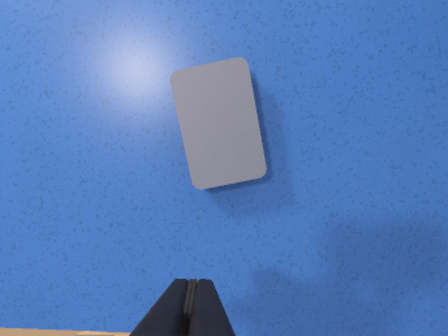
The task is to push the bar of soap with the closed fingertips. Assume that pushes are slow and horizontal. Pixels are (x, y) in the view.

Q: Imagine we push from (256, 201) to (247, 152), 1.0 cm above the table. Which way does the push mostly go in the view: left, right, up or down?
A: up

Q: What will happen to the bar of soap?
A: It slides, and turns counterclockwise by about 10° (seen from above).
